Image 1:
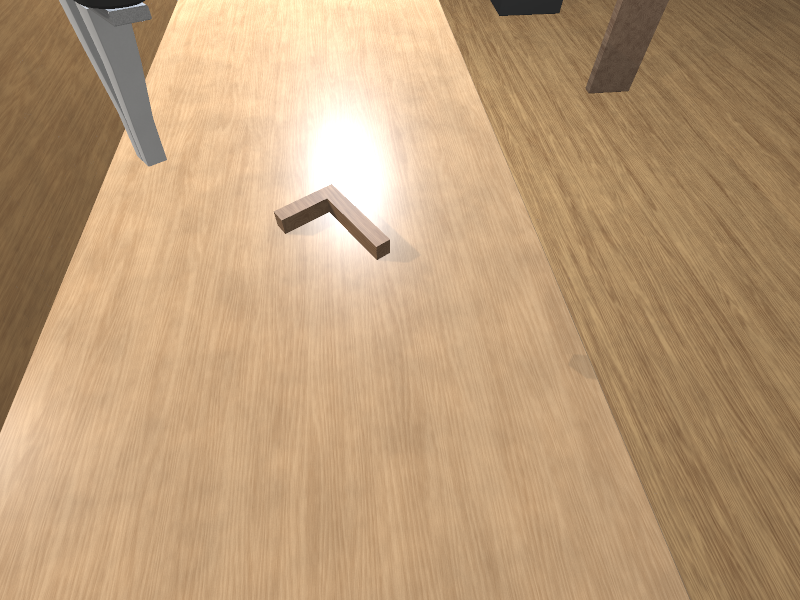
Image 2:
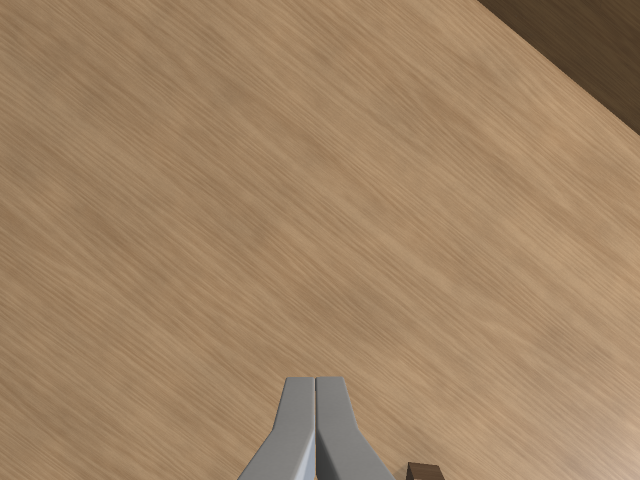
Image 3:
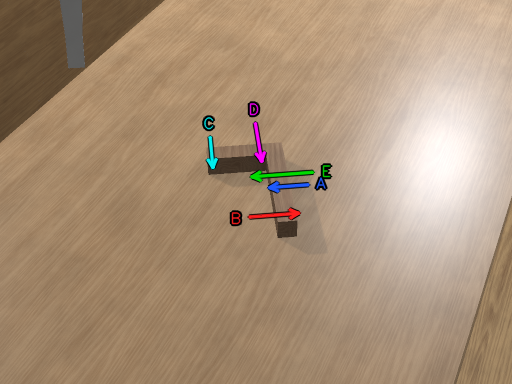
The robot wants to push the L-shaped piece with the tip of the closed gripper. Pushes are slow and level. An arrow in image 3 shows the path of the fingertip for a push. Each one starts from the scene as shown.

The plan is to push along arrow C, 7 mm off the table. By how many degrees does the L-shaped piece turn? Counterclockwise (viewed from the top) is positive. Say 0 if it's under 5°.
15

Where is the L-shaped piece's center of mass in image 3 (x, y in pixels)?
(264, 177)

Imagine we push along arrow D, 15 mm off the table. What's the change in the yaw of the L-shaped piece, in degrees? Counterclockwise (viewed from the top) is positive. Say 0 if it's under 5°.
0
